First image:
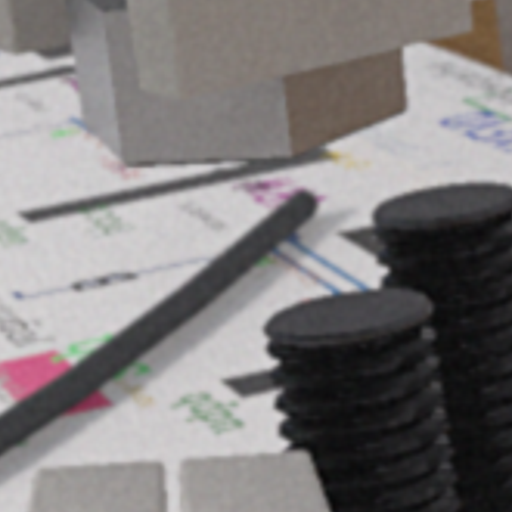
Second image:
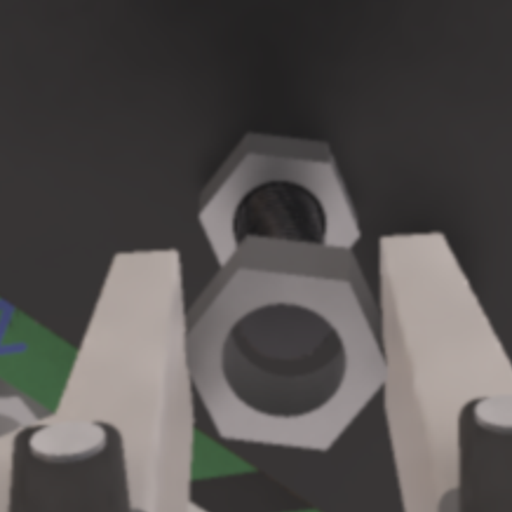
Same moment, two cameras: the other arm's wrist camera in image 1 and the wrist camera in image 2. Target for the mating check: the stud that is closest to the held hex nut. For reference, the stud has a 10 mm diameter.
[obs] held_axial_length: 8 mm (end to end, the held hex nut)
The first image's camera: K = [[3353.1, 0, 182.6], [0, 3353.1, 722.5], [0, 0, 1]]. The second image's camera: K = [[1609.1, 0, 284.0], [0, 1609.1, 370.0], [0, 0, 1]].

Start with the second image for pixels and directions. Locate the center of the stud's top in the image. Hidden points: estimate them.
(285, 317)
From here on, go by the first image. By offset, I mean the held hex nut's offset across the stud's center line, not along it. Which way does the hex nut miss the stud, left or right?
left
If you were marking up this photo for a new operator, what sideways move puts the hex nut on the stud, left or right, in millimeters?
Right, 4 mm
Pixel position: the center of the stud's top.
(346, 311)
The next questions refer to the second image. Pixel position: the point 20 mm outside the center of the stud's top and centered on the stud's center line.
(291, 405)
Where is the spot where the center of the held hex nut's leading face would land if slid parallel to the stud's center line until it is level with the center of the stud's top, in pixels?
(285, 275)
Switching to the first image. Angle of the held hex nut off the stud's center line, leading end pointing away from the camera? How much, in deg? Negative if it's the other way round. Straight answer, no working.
4.3
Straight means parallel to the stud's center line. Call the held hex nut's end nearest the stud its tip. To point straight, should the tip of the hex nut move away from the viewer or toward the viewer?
toward
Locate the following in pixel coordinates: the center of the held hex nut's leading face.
(243, 121)
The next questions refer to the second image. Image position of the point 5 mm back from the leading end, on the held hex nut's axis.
(285, 344)
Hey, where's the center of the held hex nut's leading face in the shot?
(288, 322)
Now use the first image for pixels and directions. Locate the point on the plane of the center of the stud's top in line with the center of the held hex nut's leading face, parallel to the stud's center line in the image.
(274, 329)
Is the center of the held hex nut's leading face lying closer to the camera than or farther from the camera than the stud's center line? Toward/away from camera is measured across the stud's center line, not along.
Closer
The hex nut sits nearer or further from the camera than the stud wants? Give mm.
Nearer, 2 mm.
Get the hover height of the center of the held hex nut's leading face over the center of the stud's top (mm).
12 mm
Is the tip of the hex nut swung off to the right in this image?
No.
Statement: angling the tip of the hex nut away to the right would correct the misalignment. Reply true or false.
true
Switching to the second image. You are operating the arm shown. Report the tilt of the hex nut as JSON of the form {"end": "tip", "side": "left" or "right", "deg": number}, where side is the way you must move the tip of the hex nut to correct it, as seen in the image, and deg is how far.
{"end": "tip", "side": "left", "deg": 4.6}
